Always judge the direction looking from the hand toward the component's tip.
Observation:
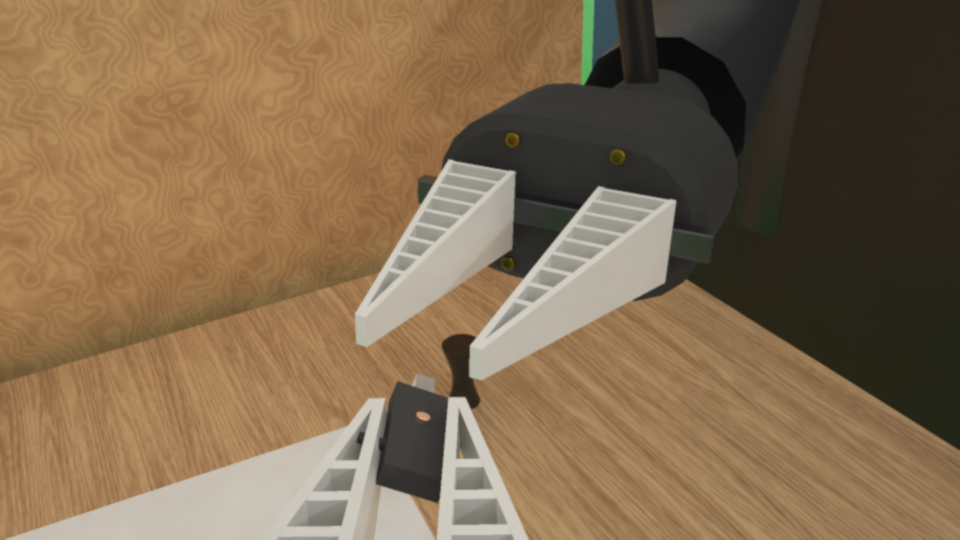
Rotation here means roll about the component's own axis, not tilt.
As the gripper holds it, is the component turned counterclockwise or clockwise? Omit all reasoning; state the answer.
clockwise
